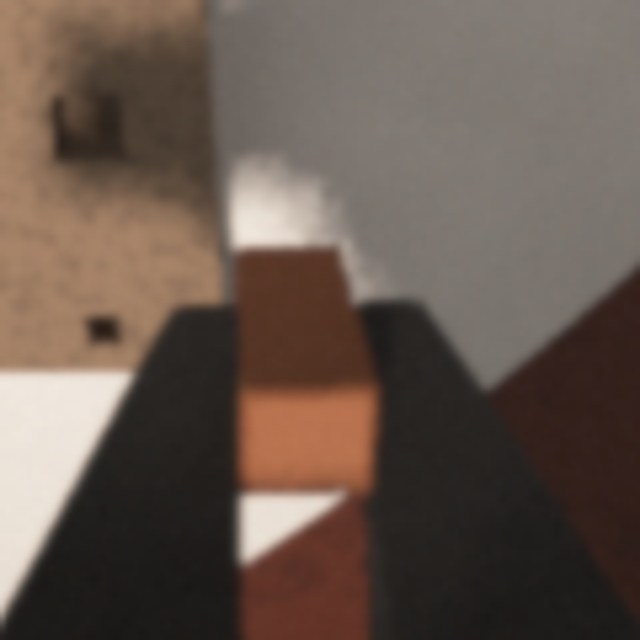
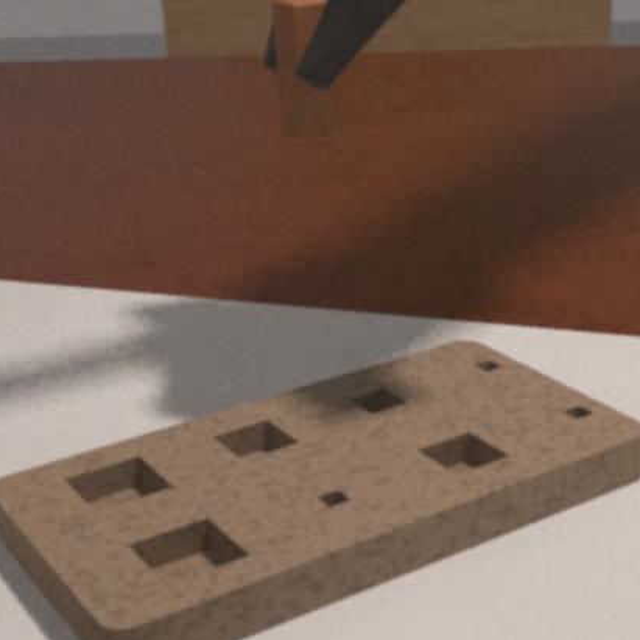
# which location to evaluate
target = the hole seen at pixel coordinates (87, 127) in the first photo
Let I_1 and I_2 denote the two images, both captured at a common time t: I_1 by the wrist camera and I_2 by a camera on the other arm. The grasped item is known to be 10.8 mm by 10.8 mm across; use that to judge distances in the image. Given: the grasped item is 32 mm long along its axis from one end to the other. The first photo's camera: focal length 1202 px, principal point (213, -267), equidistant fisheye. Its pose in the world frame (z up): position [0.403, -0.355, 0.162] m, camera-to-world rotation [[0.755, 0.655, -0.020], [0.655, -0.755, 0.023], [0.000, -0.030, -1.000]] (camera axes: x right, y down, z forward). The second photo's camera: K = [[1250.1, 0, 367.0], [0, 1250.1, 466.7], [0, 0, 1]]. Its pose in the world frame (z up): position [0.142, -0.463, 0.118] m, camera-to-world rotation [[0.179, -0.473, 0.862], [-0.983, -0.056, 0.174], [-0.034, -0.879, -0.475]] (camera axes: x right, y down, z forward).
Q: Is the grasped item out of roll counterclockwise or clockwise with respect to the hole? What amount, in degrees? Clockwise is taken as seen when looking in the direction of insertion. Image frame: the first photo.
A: clockwise, 3 degrees

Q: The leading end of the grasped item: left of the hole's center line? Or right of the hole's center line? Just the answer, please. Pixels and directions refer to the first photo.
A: right

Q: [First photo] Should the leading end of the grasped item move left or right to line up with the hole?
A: left

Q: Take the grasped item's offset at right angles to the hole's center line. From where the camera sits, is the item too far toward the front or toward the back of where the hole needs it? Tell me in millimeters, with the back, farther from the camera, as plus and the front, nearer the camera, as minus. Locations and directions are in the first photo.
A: -3.7 mm

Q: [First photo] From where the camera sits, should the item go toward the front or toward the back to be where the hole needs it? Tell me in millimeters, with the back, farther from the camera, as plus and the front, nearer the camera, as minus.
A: +3.7 mm
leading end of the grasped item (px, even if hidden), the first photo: (286, 289)
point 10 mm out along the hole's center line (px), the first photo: (80, 147)
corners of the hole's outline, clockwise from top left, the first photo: (49, 95), (120, 93), (125, 160), (54, 161)
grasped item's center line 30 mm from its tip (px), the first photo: (307, 434)
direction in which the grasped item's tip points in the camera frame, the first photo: [0.00, 0.03, 1.00]
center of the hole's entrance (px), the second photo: (378, 401)
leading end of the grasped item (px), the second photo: (310, 136)
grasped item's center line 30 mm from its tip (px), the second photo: (303, 8)
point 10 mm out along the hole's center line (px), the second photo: (376, 364)
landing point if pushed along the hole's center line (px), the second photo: (323, 366)
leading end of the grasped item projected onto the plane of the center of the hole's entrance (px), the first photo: (263, 123)

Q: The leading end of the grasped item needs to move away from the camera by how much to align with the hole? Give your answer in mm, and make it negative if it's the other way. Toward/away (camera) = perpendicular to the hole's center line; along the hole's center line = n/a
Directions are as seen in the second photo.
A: -23.4

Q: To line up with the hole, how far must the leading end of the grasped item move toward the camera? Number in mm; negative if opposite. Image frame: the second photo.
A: 23.4
